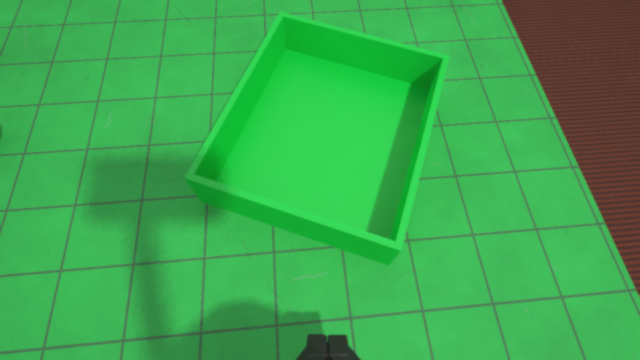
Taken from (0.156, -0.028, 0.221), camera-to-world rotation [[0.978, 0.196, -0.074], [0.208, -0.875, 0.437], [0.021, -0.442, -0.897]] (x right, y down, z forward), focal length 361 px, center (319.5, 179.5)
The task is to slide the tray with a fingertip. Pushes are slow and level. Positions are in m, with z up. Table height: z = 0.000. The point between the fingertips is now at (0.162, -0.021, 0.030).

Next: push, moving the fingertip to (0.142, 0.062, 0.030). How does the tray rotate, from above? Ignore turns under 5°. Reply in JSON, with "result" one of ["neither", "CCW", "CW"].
{"result": "neither"}

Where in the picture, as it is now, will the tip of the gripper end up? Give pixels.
(321, 186)

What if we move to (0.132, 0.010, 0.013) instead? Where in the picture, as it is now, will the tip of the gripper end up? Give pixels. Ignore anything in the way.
(283, 276)

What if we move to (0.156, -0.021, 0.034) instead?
(313, 341)
